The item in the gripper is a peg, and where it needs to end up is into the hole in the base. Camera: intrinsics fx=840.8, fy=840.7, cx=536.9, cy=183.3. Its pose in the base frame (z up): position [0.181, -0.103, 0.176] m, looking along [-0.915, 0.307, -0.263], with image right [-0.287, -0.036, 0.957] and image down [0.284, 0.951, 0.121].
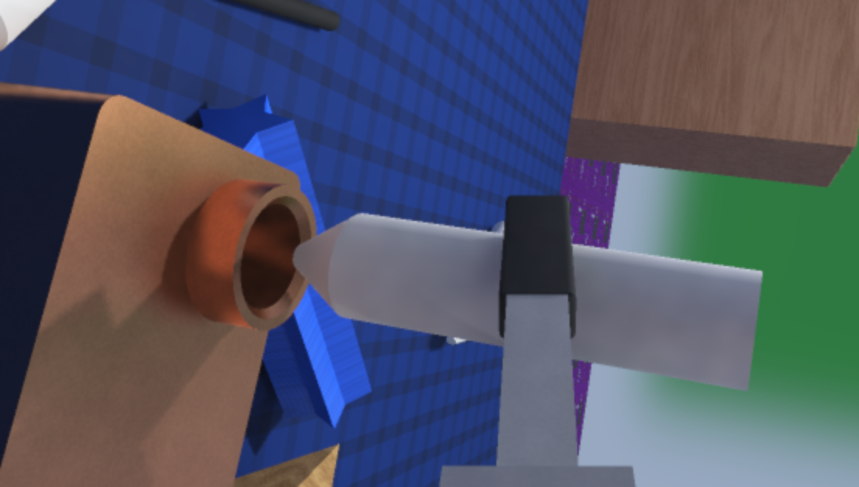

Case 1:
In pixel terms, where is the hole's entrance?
(278, 257)

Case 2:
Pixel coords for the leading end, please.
(299, 256)

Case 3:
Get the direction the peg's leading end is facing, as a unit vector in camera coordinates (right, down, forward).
[-0.96, -0.12, 0.26]

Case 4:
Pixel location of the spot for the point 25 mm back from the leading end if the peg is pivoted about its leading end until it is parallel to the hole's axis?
(394, 271)

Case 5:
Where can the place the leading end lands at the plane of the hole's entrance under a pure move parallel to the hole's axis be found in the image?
(292, 255)

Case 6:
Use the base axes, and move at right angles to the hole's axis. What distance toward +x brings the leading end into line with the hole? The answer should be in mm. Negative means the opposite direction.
5.9

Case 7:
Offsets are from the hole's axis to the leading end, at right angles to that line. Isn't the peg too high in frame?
Yes

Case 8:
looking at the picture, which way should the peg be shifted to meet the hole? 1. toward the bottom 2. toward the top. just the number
1

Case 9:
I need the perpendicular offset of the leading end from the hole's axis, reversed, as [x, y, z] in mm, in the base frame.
[5.9, -1.7, 0.0]

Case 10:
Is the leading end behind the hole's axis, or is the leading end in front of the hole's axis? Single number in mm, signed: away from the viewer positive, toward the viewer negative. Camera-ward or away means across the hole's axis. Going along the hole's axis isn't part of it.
6.0

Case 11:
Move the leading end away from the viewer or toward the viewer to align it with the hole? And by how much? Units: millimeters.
6.0 mm toward

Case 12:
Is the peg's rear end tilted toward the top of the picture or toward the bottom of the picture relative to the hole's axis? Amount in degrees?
0.0°

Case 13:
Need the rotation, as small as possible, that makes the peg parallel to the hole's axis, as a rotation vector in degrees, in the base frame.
[0, 0, 0]
